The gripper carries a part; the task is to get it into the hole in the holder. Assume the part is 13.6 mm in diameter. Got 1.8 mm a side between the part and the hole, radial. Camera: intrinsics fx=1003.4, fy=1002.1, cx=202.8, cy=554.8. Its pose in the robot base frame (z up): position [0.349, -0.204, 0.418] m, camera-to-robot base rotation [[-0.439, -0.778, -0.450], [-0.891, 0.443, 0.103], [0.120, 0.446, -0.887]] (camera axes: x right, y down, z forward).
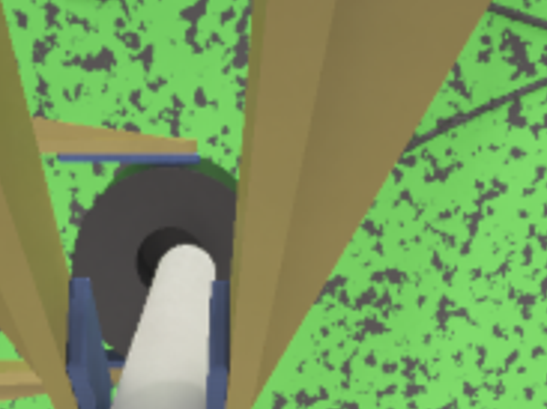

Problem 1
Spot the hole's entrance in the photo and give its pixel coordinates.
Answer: (170, 263)
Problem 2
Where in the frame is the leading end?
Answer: (186, 275)
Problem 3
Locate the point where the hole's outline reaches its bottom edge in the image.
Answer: (171, 298)
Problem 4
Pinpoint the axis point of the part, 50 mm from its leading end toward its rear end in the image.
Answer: (176, 327)
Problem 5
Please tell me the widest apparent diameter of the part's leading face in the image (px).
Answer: 59 px
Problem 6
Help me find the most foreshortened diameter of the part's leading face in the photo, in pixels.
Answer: 58 px
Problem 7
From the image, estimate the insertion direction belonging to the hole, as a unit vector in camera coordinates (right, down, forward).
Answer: [0.00, -0.45, 0.89]
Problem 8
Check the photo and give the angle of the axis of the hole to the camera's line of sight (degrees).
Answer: 10°
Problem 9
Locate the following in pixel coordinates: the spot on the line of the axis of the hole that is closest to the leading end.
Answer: (168, 274)
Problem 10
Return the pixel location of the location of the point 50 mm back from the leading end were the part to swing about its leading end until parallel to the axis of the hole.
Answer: (181, 327)
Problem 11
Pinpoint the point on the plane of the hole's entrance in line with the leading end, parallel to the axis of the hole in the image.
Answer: (187, 264)
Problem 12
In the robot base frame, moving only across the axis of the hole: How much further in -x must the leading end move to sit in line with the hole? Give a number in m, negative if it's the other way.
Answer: -0.002
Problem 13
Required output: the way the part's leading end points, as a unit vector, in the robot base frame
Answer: [-0.07, -0.13, -0.99]
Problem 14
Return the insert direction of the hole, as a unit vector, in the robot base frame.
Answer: [-0.06, -0.11, -0.99]
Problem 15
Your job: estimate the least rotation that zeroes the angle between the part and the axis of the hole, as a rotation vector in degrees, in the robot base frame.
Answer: [1, -1, 0]
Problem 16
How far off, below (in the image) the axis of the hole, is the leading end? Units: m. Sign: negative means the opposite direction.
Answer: 0.000
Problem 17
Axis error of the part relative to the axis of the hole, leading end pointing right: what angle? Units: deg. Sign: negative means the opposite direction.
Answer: 1
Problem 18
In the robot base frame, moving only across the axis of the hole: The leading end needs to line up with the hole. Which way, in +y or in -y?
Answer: +y
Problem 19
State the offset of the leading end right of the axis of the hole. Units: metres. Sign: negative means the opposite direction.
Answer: 0.004
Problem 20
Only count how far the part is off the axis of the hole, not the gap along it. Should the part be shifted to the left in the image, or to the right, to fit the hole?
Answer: It should be shifted to the left.
